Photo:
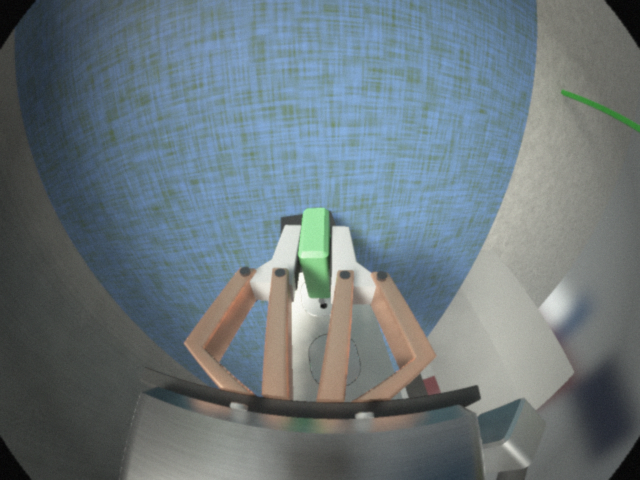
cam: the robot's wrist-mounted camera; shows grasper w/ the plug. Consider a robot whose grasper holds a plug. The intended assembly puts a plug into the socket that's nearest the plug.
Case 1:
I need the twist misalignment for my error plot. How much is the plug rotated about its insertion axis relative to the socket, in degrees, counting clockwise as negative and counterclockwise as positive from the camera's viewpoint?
-11°
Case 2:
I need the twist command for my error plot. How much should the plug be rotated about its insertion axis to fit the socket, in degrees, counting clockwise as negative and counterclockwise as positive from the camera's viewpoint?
11°
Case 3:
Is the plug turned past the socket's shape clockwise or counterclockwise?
clockwise
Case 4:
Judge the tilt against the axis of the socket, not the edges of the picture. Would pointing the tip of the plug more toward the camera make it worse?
No
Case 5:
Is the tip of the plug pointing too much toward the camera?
No
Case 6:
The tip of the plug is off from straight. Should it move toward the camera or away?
toward
